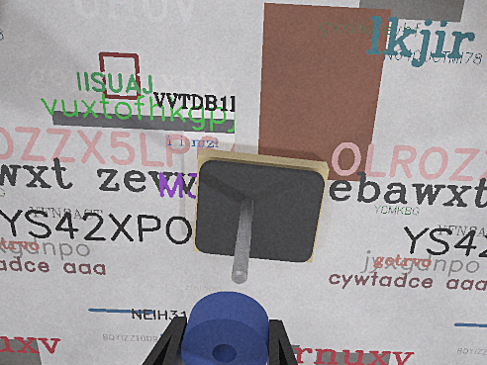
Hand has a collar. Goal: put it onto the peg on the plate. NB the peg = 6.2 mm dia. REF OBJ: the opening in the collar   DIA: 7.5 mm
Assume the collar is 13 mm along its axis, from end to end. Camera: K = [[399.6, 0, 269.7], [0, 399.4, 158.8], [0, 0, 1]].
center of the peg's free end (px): [239, 279]
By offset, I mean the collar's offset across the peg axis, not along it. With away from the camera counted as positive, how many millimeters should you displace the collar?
-2.0 mm
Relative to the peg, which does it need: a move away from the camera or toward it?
toward
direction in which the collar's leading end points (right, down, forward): [0.02, -0.36, 0.93]
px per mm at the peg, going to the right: 2.6
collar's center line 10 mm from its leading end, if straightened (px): [226, 346]
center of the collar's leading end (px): [229, 323]
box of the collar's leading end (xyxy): [189, 290, 269, 353]
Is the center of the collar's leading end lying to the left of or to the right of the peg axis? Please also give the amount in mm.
left, 1.6 mm
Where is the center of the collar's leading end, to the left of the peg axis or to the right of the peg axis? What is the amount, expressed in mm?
left, 1.6 mm
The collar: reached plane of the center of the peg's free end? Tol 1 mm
no
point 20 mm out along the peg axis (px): [234, 317]
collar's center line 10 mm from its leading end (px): [225, 346]
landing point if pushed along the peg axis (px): [234, 282]
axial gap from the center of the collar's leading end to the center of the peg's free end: 20.7 mm
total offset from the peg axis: 2.5 mm
